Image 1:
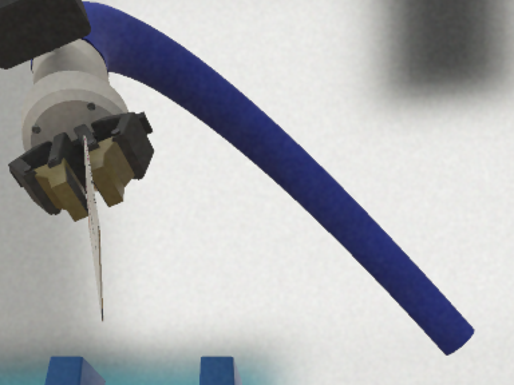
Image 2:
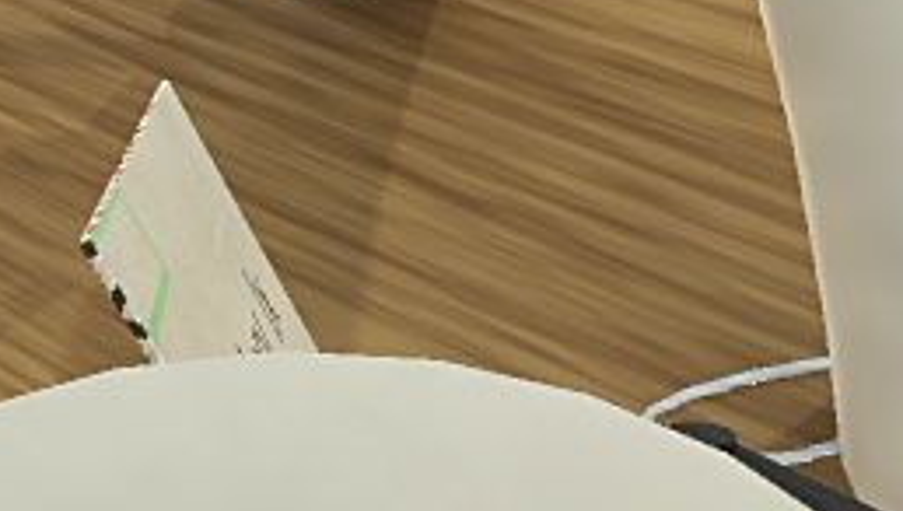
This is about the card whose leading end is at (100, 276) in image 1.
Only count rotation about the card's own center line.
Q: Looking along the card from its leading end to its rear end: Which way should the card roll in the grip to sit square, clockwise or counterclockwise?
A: counterclockwise
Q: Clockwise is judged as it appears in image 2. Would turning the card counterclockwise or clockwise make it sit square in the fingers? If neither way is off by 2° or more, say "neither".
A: clockwise
